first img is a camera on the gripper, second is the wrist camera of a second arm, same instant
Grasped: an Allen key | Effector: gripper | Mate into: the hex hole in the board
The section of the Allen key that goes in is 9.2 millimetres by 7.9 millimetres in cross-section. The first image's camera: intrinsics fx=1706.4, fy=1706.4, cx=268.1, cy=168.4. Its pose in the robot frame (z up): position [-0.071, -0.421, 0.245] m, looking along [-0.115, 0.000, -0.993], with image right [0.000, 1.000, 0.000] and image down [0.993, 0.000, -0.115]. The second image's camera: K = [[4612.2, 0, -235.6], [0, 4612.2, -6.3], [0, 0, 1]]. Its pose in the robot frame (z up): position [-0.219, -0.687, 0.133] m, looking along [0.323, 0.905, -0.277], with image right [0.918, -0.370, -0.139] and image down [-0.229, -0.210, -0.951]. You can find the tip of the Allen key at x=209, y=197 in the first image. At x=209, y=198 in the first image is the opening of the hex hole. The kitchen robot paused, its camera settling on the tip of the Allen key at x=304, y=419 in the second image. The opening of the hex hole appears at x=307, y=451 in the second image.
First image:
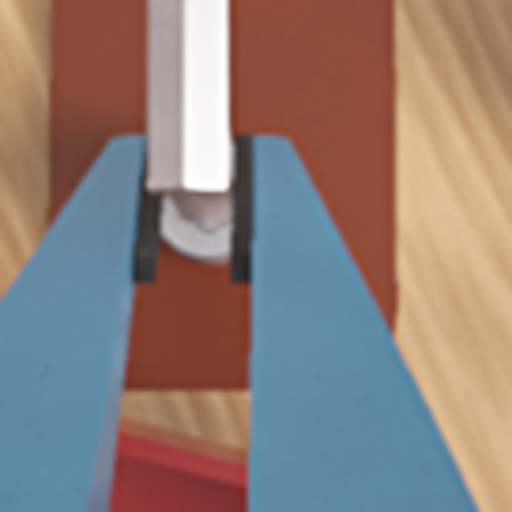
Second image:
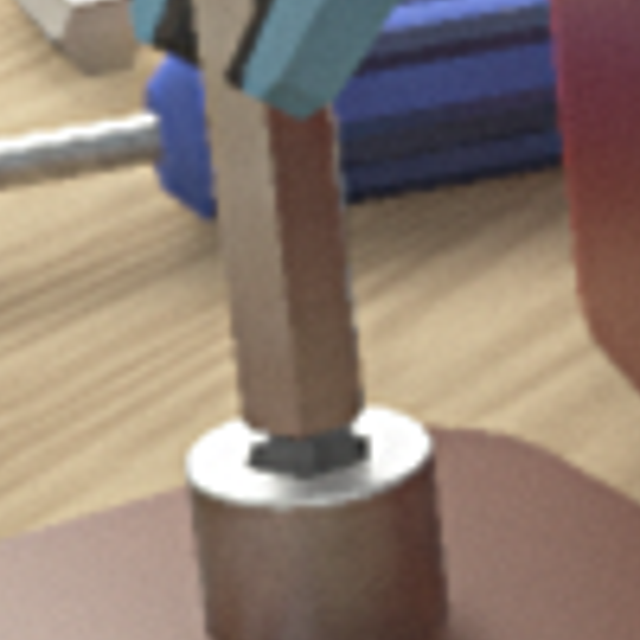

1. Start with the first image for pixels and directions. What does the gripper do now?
It's lined up and straight, so guide it straight in.

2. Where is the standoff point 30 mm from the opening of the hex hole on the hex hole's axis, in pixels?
x=200, y=174

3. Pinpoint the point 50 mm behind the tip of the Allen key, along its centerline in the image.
x=190, y=152

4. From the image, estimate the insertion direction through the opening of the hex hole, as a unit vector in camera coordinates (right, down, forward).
[0.00, 0.11, 0.99]

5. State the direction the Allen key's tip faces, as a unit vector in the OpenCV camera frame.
[0.01, 0.11, 0.99]

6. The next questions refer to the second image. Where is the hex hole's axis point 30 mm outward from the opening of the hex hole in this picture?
x=258, y=23

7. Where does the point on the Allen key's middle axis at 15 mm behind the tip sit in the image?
x=280, y=207

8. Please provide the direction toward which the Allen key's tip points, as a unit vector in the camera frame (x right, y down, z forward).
[0.13, 0.95, 0.28]

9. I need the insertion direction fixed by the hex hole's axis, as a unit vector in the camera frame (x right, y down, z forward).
[0.14, 0.95, 0.28]

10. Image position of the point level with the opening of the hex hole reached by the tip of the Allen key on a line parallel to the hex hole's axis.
x=308, y=450

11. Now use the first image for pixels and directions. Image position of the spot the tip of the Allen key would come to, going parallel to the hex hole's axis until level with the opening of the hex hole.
x=210, y=199
